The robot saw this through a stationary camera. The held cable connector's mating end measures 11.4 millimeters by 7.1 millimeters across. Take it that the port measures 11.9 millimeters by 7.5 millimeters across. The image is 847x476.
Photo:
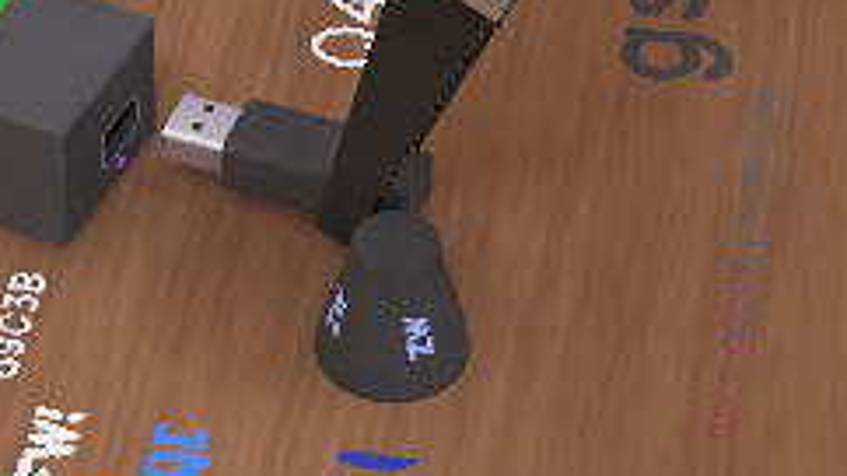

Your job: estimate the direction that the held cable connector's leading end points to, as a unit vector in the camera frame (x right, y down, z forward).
[-0.92, -0.26, 0.28]

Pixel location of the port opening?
(119, 132)

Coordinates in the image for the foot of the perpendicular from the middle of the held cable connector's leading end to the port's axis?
(165, 148)

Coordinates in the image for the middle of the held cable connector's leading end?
(173, 125)

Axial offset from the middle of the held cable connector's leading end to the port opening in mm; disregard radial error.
8.6 mm

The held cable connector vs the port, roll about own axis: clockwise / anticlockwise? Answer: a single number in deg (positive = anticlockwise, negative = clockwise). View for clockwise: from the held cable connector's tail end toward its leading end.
-2

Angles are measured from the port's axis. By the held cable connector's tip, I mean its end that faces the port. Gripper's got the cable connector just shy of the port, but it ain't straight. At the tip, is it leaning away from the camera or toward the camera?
Toward

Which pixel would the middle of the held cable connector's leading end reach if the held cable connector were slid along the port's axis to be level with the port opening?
(127, 110)

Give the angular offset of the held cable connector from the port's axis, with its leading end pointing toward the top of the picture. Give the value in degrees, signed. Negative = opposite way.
-3

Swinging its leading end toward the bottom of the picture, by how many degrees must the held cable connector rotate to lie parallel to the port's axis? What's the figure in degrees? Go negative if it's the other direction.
-3

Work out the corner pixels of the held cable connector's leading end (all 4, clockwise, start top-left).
(186, 89), (186, 121), (160, 162), (160, 130)

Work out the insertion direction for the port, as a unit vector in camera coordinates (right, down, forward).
[-0.88, -0.31, 0.35]
